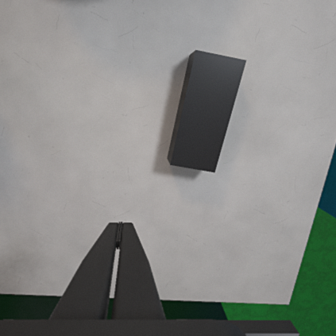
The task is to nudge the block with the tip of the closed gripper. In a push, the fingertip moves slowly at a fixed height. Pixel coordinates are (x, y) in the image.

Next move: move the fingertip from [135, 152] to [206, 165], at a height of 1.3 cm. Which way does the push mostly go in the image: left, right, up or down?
right

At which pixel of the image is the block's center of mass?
[202, 114]

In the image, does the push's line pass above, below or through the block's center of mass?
Below it

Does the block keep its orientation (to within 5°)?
No.
